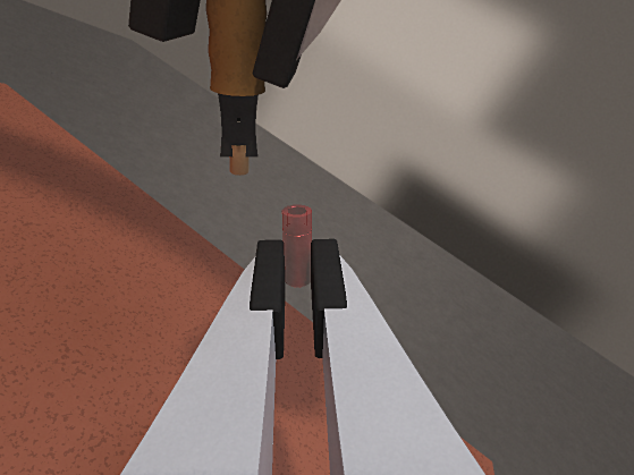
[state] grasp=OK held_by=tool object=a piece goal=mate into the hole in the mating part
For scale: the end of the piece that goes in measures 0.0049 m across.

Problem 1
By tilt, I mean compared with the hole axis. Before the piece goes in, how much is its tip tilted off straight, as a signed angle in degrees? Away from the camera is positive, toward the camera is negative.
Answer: +6°

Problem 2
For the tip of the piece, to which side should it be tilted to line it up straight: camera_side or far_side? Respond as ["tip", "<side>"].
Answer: ["tip", "camera_side"]

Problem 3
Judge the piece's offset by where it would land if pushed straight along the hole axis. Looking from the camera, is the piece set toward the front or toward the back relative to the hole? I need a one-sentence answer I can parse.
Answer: It is set toward the front.

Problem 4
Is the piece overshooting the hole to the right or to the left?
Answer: left

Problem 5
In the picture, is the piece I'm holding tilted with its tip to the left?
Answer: Yes
